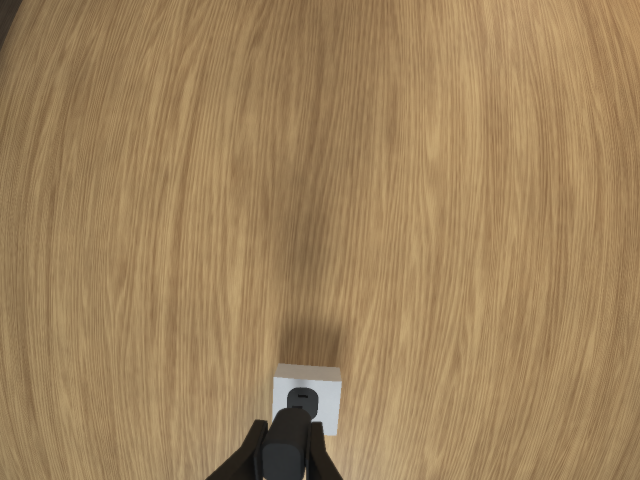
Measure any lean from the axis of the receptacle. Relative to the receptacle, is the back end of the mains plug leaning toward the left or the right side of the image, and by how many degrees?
Toward the left side, 4 degrees
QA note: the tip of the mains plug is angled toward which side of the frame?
Right
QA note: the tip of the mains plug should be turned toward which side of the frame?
Left
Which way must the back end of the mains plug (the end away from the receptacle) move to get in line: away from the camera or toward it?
Away from the camera
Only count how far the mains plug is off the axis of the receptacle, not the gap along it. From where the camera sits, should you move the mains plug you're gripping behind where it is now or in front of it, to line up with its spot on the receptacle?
In front
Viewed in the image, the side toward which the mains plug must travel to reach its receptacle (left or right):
Right
